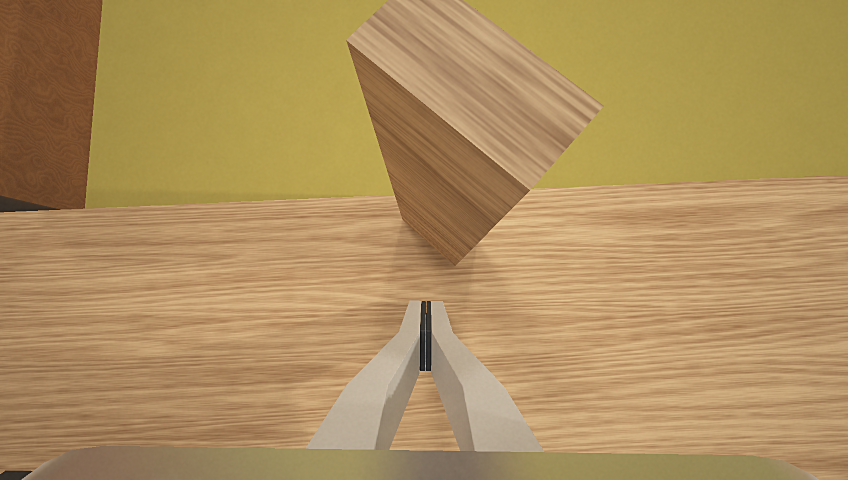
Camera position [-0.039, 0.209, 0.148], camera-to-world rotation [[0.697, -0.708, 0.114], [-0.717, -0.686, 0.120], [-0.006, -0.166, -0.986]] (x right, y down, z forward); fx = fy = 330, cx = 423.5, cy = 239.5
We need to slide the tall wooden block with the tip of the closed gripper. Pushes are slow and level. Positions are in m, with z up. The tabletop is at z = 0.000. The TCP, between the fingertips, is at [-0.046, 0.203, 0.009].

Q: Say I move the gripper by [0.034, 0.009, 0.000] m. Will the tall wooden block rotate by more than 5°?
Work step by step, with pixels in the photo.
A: The push goes from [425, 317] to [465, 245].
In the photo, it goes mostly up.
The center of mass is at [447, 194]. Projected to the push's height, it's at [440, 226].
The push's line passes right of the center of mass.
Pushing up, right of the center of mass, turns it counterclockwise.
Answer: Yes.
